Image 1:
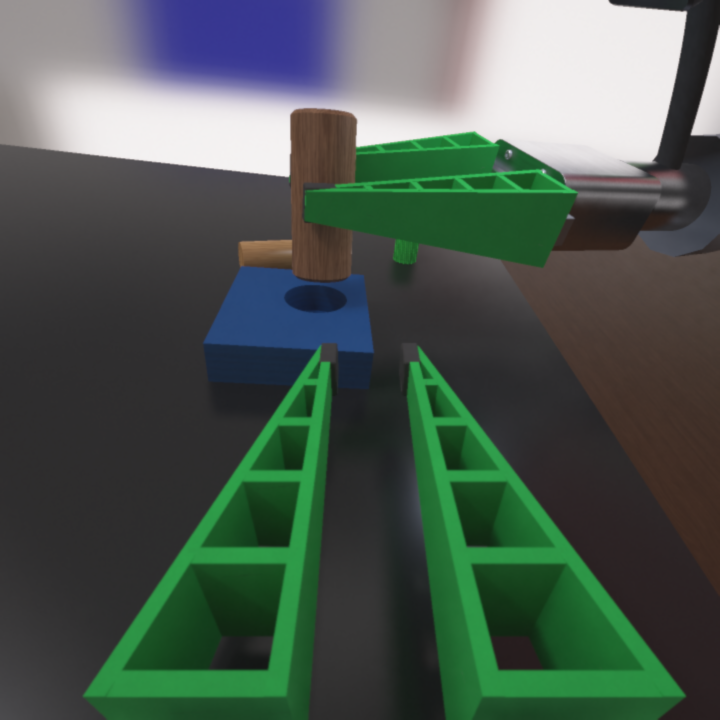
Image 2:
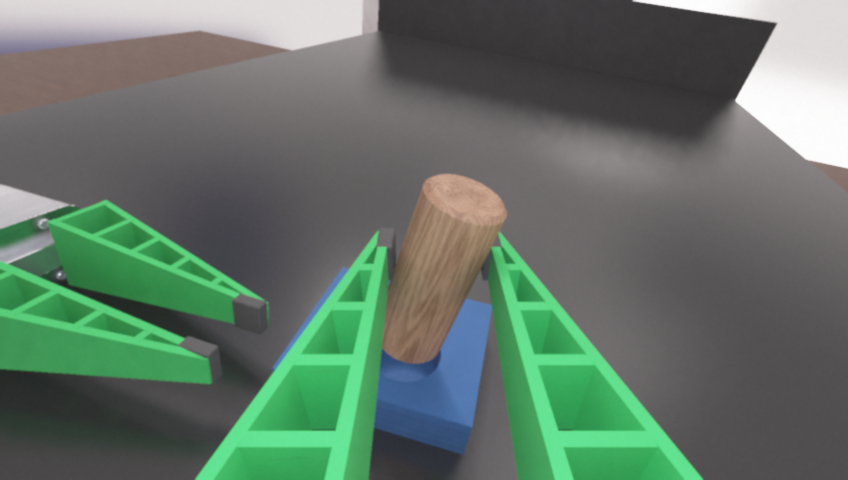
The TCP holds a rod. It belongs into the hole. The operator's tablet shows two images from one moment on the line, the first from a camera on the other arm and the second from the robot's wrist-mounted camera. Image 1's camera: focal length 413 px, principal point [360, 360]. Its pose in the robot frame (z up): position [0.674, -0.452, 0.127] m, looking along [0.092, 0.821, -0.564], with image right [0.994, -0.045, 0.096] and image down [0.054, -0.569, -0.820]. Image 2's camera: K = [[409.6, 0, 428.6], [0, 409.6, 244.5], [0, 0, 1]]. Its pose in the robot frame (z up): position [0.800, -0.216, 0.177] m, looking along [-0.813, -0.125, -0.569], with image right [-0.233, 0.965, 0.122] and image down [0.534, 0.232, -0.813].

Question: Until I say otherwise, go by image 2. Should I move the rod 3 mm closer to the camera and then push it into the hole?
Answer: Not yet. That move goes the wrong way. Tilt the rod's rear end 11° left, pivoting on its leading end. Move the rod 3 mm farther from the camera. Then push it straight in.
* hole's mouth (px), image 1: [315, 298]
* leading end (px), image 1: [321, 276]
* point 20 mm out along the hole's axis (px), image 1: [317, 264]
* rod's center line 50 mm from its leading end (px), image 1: [323, 177]
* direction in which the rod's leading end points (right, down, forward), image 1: [-0.05, 0.91, 0.41]
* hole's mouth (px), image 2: [404, 350]
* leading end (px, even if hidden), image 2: [407, 337]
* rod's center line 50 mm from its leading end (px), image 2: [442, 254]
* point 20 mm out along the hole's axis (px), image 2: [408, 321]
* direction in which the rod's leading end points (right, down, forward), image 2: [-0.30, 0.78, 0.55]
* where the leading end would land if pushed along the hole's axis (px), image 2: [404, 355]
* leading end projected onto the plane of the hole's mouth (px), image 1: [320, 297]
